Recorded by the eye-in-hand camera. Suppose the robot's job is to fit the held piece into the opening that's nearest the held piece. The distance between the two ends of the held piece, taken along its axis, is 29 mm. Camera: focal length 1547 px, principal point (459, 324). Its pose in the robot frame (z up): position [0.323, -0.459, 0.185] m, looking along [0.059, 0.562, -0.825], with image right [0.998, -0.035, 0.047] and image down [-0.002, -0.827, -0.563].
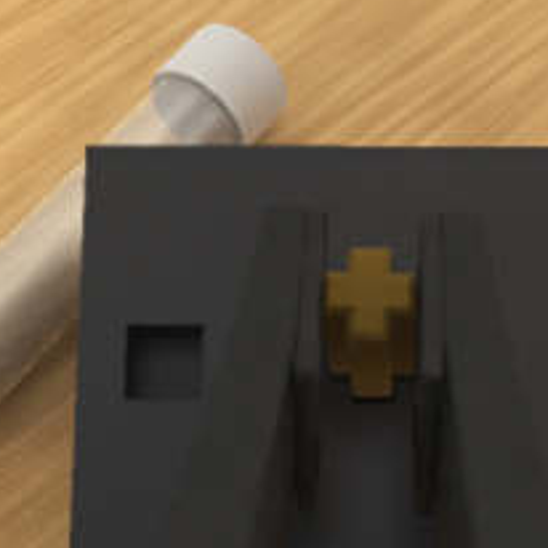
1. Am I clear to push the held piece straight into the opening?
Yes. It's lined up and straight, so slide it straight in.

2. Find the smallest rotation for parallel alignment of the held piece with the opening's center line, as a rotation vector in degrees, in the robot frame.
[1, 1, 0]

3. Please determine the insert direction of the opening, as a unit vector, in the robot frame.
[0.00, 0.36, -0.93]

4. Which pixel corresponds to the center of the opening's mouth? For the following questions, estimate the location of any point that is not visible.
(373, 361)

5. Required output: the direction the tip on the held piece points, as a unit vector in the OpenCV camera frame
[-0.04, 0.25, 0.97]

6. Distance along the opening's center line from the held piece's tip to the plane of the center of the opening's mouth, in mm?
Hard to tell from nearly end-on: probably 0 to 12 mm. A look from the side would settle it.

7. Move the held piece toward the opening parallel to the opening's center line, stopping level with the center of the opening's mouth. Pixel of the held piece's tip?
(373, 361)
